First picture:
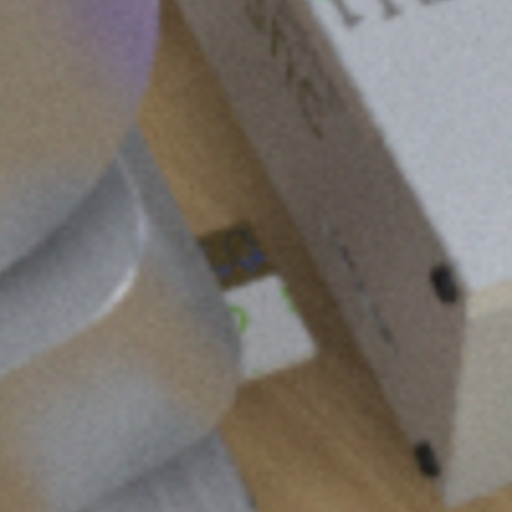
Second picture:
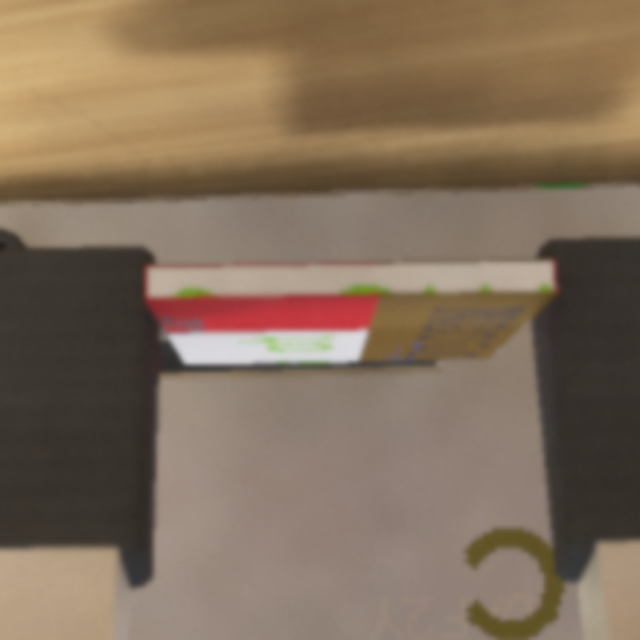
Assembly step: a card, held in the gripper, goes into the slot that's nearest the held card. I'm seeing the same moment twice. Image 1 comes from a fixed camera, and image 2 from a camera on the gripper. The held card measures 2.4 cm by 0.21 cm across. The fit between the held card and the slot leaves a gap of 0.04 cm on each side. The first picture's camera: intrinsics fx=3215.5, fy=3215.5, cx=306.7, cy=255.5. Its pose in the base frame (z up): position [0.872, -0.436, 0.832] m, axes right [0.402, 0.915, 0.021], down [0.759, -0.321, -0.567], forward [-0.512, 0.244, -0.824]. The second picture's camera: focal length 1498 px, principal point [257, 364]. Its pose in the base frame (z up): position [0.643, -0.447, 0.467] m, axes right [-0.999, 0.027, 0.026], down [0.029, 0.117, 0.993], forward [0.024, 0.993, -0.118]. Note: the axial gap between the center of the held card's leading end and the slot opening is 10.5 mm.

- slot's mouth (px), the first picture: [359, 286]
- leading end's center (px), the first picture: [282, 287]
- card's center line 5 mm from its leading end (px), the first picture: [250, 298]
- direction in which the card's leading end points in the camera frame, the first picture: [0.92, -0.32, 0.24]
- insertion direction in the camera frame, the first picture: [0.92, -0.32, 0.24]
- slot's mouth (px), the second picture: [292, 352]
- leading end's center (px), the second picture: [336, 348]
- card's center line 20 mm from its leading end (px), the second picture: [344, 310]
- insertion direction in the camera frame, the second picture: [0.03, 0.12, 0.99]
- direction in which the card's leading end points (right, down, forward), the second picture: [0.03, 0.12, 0.99]
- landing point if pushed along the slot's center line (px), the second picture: [333, 364]
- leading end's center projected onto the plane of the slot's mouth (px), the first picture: [349, 263]

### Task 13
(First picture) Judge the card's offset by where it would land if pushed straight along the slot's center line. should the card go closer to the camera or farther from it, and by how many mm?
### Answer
closer to the camera, 1 mm

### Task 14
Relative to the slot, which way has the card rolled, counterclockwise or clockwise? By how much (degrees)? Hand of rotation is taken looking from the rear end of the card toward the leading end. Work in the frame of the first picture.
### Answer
1° clockwise

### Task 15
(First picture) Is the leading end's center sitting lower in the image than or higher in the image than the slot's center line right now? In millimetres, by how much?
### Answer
4 mm higher

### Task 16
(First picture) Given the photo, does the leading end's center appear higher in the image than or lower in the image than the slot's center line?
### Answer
higher
